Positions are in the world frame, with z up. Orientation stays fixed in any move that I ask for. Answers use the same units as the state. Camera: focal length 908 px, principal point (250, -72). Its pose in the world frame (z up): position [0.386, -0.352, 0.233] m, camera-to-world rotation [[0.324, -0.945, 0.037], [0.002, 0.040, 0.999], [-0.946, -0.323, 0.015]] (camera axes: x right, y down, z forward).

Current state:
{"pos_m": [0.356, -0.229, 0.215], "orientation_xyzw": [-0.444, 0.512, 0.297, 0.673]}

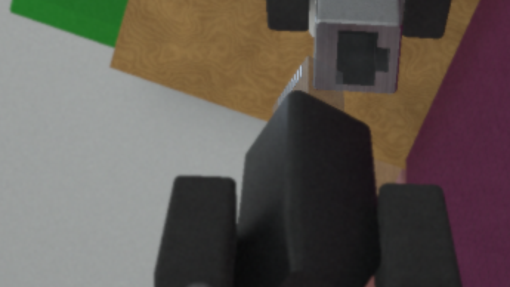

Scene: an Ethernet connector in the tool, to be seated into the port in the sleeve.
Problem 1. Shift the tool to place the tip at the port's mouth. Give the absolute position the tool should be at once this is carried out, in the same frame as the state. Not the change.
[0.363, -0.222, 0.208]
